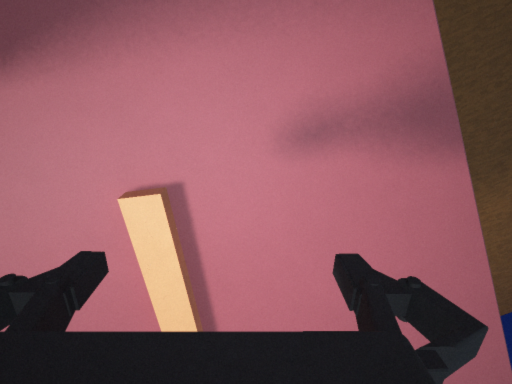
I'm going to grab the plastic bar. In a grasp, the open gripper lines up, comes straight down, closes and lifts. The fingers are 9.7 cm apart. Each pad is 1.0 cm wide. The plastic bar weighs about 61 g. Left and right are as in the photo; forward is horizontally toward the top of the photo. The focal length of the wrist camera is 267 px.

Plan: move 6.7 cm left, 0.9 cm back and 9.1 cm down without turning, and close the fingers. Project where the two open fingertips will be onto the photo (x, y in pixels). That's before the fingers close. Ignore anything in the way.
[78, 200] and [208, 202]

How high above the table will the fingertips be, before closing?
0.5 cm

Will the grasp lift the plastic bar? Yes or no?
Yes
